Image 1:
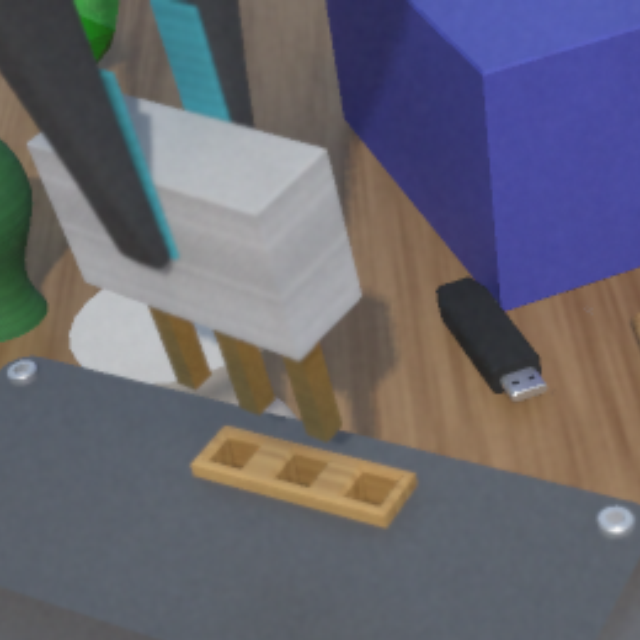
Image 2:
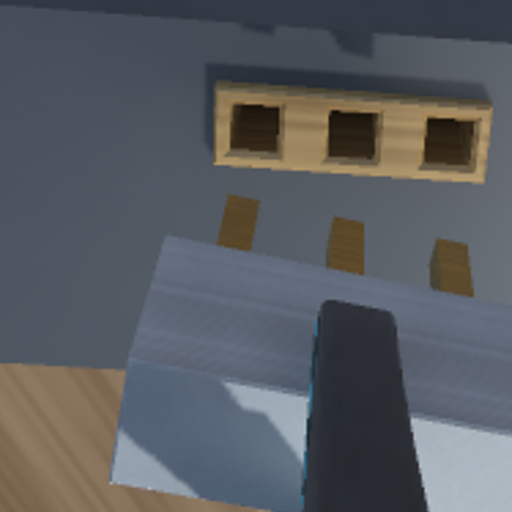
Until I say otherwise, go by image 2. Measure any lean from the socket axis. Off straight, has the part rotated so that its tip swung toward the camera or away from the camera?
Toward the camera
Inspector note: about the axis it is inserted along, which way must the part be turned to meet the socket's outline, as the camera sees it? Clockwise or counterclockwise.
counterclockwise
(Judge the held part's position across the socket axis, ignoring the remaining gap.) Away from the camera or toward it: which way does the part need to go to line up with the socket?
toward
